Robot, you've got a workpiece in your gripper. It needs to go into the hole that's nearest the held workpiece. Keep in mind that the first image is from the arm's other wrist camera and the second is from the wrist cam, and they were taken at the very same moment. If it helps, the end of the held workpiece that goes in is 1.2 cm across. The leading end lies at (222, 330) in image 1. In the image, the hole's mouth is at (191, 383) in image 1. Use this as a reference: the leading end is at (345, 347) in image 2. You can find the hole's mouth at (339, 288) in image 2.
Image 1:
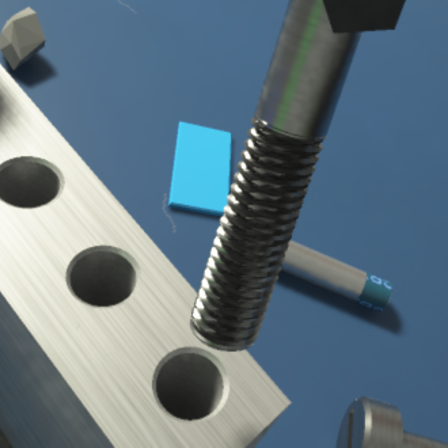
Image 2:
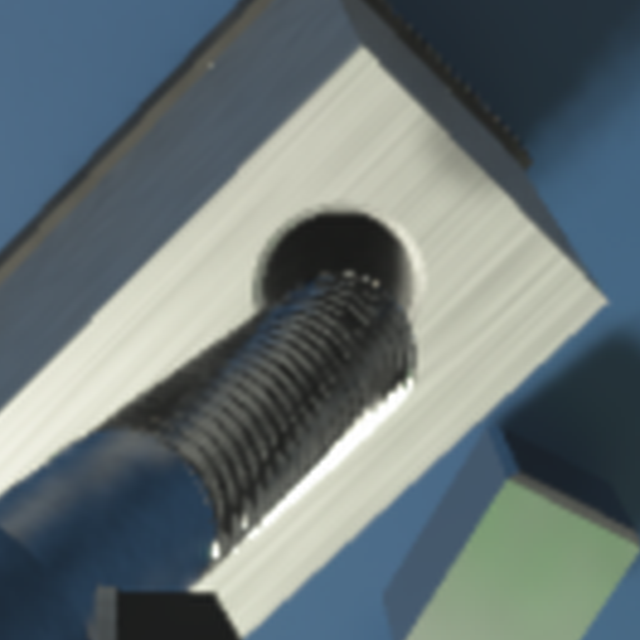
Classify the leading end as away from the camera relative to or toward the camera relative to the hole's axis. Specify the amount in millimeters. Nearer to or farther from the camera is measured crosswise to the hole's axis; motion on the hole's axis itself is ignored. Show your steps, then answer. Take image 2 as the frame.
Image 2: leading end at (345, 347), hole at (339, 288)
Image 1: leading end at (222, 330), hole at (191, 383)
Let g be the gap along the axis, d the offset away from image 2's camera, and s the offset to the right in image 2
s ≈ -0.7 mm
In image 2 it looks 4.4 mm out along the axis: 0.28 g + 0.96 d + 0.01 s = 4.4
In image 1 it looks 9.4 mm out along the axis: 0.46 g - 0.56 d - 0.69 s = 9.4
Solving: g = 18.4 mm, d = -0.8 mm
Answer: toward, 0.8 mm
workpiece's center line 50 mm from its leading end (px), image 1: (314, 49)
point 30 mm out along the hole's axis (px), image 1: (239, 298)
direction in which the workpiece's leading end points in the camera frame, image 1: [-0.31, 0.92, 0.25]
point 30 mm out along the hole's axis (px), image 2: (370, 404)
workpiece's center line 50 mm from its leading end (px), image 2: (38, 591)
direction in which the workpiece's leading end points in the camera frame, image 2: [0.42, -0.41, 0.81]
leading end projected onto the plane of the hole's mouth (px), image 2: (327, 281)
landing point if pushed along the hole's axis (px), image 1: (195, 378)

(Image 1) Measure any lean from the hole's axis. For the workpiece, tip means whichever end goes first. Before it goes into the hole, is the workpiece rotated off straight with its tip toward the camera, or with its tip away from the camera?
It's rotated with its tip toward the camera.

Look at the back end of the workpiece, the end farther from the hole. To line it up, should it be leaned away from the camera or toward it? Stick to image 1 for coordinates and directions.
Toward it
